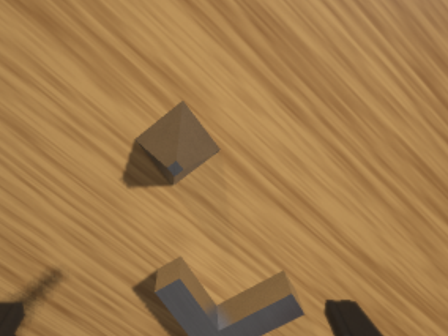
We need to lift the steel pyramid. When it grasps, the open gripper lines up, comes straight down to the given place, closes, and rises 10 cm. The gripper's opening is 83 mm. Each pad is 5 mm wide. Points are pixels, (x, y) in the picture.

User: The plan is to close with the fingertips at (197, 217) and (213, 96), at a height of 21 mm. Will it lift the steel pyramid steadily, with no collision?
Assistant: No
